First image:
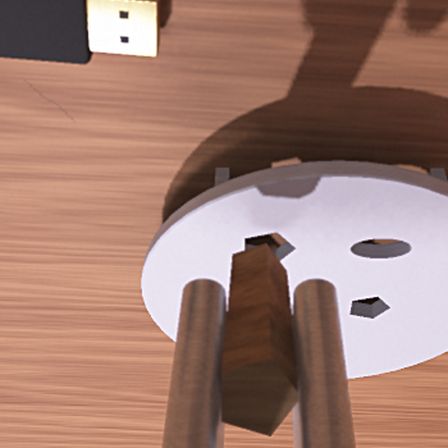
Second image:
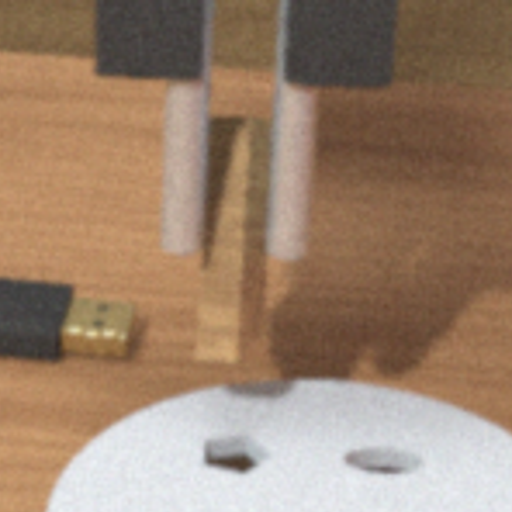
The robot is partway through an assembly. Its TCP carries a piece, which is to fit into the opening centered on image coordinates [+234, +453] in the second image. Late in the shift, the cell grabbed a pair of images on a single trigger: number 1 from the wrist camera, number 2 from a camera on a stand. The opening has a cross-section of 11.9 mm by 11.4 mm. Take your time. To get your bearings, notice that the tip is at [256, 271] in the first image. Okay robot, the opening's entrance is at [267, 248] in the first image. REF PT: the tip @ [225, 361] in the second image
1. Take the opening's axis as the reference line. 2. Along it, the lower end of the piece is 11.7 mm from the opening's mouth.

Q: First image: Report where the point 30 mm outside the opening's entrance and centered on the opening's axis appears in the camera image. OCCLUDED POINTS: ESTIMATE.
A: [268, 389]
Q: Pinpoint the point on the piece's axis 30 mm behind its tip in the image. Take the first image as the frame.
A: [257, 358]
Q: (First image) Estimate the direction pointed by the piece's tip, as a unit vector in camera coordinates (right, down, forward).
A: [-0.02, -0.11, 0.99]
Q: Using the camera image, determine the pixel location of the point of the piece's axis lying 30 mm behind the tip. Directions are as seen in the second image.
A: [235, 176]
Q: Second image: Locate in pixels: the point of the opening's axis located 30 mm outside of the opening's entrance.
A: [242, 295]
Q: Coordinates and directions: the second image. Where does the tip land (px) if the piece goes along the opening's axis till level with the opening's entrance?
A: [222, 421]
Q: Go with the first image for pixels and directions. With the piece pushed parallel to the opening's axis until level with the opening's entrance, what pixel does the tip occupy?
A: [257, 221]
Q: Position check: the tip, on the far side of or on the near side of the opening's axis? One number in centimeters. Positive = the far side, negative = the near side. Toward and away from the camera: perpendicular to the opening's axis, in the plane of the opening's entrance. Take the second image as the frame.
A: 0.96
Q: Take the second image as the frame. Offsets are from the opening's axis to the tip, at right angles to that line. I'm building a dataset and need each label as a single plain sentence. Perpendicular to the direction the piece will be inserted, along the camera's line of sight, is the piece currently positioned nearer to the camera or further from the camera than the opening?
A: It is positioned further from the camera.
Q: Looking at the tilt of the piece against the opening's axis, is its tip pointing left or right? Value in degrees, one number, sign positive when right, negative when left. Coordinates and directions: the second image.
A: 0
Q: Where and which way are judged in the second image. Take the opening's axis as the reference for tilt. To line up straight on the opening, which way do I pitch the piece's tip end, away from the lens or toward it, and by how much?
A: Away from the lens, 33°
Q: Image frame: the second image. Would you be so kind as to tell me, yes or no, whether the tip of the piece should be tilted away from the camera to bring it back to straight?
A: Yes
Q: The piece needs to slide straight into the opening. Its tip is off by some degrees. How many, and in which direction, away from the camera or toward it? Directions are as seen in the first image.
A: 33 degrees, away from the camera.
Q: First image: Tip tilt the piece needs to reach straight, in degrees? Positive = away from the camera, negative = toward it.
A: -33°
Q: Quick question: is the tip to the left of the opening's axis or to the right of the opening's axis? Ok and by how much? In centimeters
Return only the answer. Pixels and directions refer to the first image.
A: Left, 0.22 cm
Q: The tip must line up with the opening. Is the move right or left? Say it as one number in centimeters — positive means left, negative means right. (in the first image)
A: -0.22
